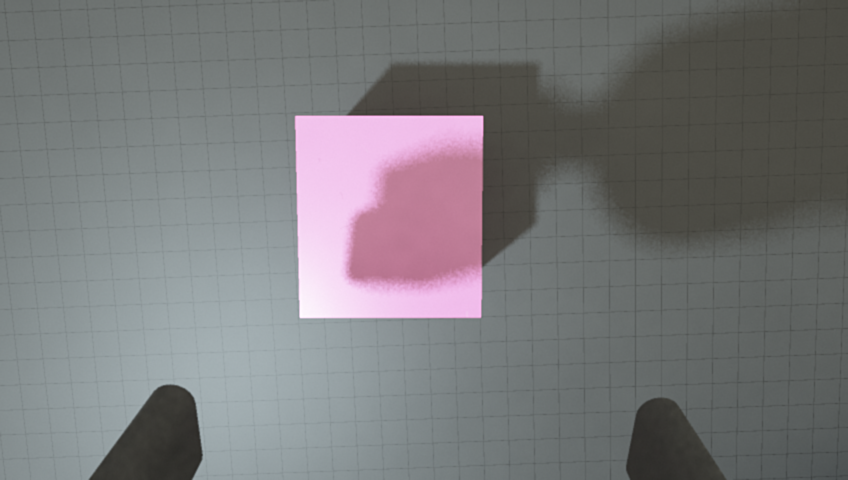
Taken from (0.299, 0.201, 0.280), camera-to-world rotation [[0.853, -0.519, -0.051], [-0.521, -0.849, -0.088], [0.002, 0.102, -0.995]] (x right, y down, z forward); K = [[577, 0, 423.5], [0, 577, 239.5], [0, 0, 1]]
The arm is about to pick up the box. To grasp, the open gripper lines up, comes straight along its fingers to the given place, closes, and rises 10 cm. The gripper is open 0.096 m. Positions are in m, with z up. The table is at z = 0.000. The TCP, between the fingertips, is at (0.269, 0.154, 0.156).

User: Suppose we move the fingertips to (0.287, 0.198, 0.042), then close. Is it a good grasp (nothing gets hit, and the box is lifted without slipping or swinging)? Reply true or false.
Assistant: true

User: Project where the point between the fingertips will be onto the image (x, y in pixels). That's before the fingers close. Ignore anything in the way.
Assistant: (400, 203)

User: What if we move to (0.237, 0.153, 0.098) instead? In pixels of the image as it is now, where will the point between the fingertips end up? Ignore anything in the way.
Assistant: (336, 407)
